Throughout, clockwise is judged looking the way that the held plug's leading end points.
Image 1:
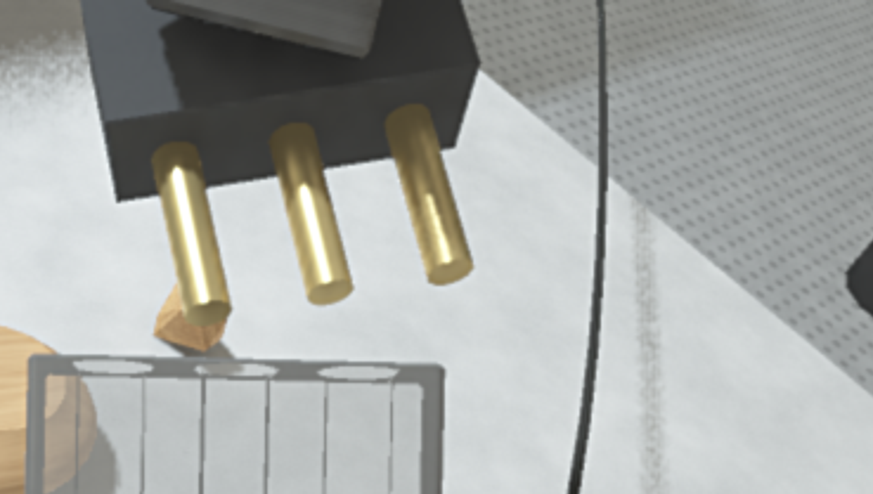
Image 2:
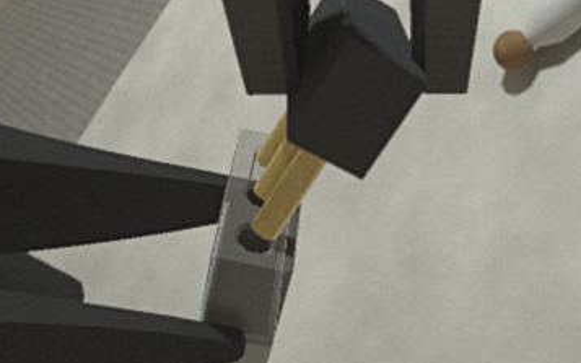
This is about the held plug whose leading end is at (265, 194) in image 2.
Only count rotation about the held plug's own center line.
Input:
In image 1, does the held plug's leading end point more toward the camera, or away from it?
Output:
Toward
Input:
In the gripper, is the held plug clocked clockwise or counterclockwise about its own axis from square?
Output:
Counterclockwise
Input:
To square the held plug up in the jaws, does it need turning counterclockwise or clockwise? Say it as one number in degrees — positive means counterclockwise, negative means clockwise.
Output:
-9
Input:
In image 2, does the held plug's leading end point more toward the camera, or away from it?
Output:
Away
